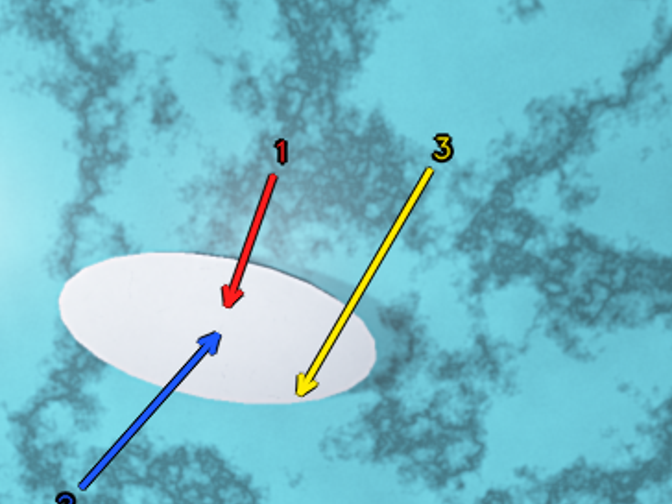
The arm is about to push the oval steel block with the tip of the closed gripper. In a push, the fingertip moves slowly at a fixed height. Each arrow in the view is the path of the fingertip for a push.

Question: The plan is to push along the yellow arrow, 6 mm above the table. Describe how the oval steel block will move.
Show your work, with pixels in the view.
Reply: The push goes from (429, 170) to (300, 392).
In the view, it goes mostly down.
The center of mass is at (221, 326).
The push's line passes right of the center of mass.
Pushing down, right of the center of mass, turns it clockwise.
Answer: It slides, and turns clockwise by about 40° (seen from above).
